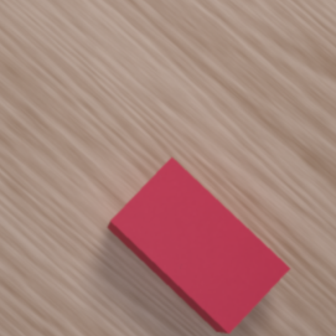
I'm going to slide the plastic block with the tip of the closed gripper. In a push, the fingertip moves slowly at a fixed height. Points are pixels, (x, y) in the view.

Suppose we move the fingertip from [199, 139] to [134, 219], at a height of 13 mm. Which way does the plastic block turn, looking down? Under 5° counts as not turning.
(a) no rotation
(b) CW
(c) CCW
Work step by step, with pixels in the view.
In the view, it goes mostly down.
The center of mass is at [194, 247].
The push's line passes left of the center of mass.
Pushing down, left of the center of mass, turns it counterclockwise.
Answer: c
